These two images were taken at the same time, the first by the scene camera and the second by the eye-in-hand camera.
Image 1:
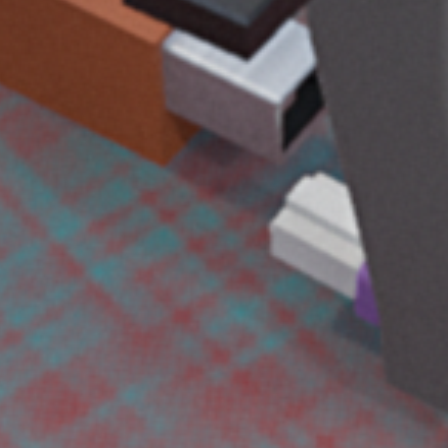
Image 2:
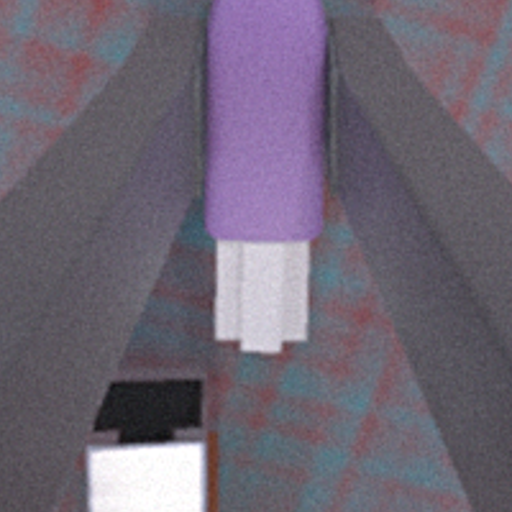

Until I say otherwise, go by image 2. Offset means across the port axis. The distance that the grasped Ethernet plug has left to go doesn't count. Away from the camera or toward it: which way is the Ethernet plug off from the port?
away
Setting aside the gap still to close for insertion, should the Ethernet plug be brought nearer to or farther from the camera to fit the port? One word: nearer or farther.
nearer
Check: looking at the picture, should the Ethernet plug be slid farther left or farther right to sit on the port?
Farther left
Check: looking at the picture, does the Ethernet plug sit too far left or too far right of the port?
Too far right
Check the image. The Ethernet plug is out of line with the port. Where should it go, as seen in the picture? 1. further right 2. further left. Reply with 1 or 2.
2
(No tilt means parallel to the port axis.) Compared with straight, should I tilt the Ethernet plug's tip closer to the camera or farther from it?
Farther from the camera.
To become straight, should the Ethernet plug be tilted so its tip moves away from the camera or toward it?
It should be tilted so its tip moves away from the camera.
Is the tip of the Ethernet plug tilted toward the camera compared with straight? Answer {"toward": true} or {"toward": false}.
{"toward": true}
